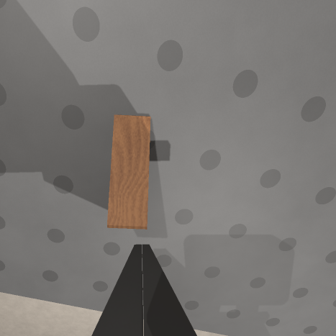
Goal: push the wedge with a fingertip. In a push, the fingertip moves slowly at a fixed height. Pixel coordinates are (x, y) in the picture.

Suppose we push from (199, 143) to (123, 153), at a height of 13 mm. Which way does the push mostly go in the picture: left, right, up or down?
left

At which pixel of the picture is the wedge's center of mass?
(130, 178)

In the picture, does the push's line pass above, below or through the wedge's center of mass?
Above it

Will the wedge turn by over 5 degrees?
Yes.
